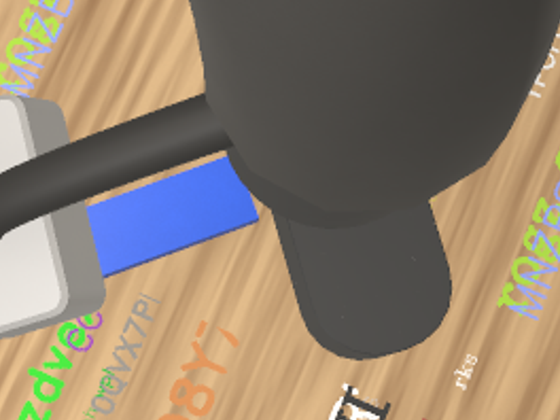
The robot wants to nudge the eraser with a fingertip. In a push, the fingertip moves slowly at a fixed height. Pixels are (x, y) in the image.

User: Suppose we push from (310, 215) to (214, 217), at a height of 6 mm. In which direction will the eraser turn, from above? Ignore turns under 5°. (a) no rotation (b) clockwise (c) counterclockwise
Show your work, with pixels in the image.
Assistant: In the image, it goes mostly left.
The center of mass is at (165, 217).
The push's line passes through the center of mass.
Pushing left, through the center of mass, slides it with almost no turn.
Answer: a
